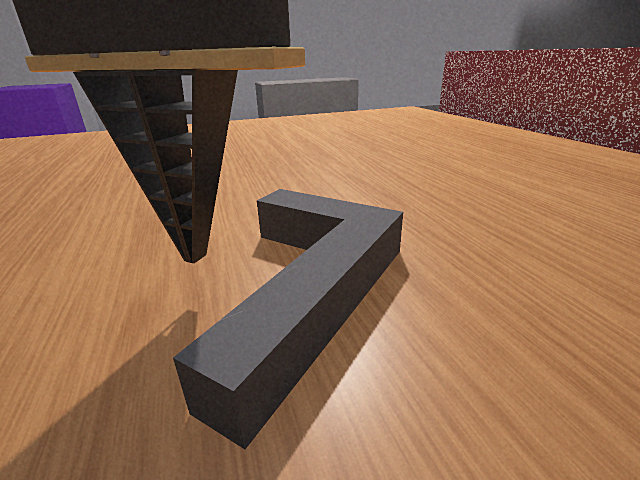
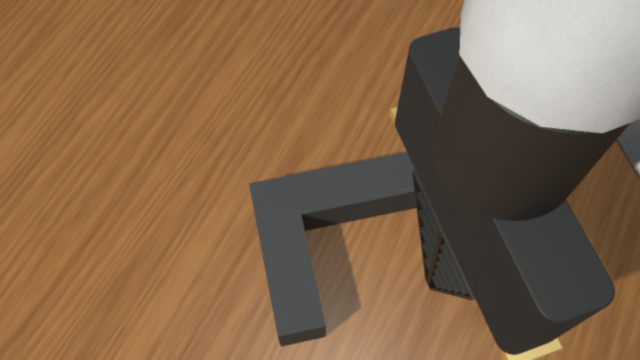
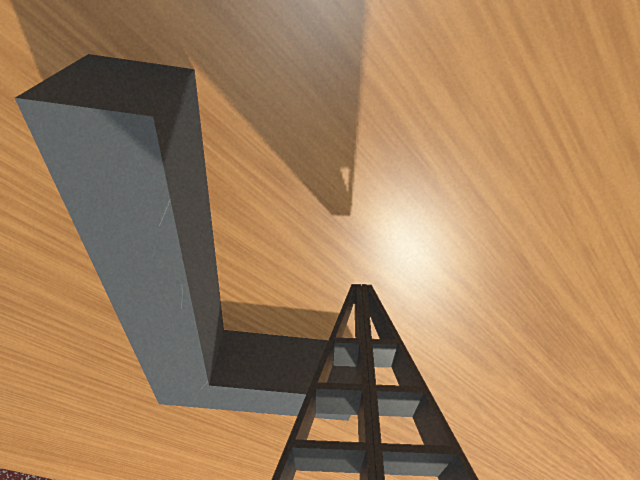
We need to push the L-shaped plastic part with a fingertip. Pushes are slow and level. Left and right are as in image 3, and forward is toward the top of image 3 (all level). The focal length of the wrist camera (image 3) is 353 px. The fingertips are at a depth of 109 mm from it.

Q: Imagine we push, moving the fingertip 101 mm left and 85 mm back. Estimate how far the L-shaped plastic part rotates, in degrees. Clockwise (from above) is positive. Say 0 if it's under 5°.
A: 25

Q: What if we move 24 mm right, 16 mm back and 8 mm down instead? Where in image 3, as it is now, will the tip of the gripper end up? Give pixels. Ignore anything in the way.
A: (422, 304)

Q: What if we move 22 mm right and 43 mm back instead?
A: (408, 363)

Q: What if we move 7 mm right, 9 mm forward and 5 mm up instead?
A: (388, 288)

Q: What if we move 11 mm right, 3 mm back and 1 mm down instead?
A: (395, 298)
